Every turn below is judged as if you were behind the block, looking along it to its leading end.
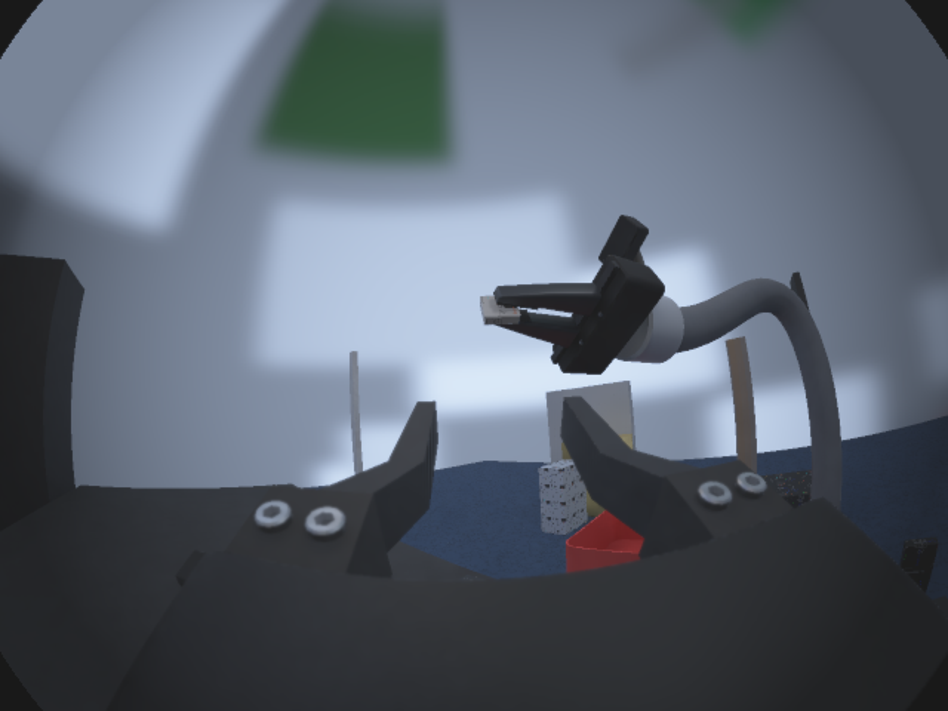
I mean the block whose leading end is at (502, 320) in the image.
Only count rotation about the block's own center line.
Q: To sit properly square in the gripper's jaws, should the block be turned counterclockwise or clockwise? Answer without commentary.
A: Counterclockwise
